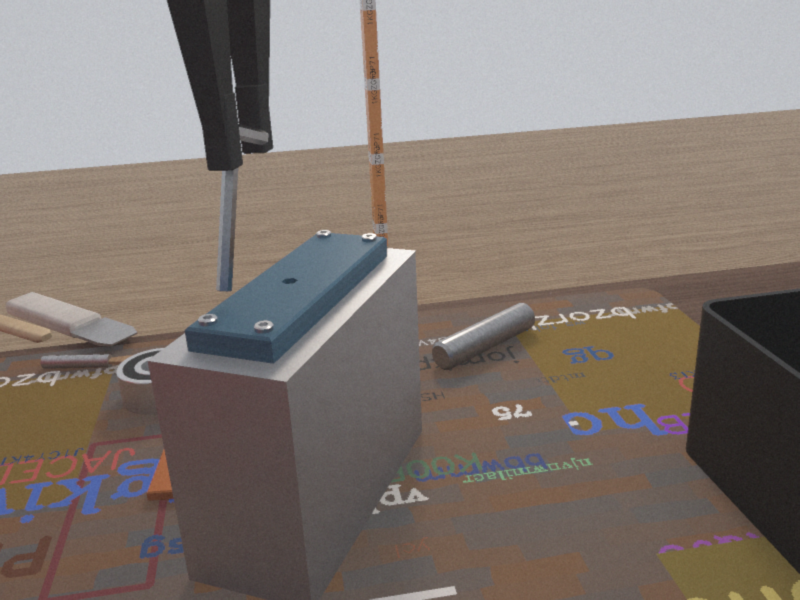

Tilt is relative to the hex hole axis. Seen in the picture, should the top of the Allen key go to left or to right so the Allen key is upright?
left
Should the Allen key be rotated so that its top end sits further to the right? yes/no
no
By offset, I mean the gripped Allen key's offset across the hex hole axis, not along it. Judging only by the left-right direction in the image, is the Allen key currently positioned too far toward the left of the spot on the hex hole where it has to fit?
Yes
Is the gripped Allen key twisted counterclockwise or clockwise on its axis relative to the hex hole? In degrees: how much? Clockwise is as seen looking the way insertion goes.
Unclear from this view: probably between 10° clockwise and 19° counterclockwise. I'd look again from closer, or from another side.
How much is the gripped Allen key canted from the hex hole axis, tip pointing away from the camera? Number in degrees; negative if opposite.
-16
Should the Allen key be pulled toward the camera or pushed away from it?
pushed
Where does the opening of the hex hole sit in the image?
(289, 281)
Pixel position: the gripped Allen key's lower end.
(224, 291)
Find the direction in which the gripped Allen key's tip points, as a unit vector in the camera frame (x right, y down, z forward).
[-0.07, 0.99, 0.10]
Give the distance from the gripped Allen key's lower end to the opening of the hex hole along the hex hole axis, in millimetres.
4.5 mm
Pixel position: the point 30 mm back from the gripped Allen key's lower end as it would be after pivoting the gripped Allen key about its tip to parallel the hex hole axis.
(211, 205)
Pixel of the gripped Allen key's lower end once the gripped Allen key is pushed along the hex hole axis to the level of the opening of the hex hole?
(225, 303)
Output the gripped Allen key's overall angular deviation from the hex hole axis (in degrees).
19°
